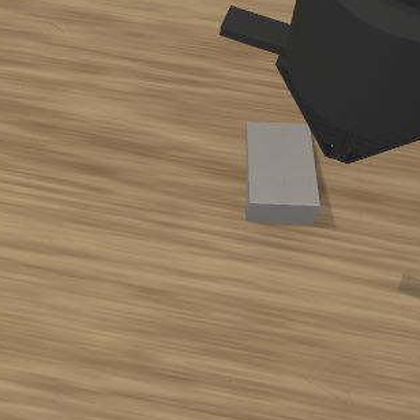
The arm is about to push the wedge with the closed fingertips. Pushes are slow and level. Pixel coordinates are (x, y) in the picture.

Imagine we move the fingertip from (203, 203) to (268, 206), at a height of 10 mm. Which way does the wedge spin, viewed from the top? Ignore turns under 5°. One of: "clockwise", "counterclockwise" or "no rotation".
counterclockwise
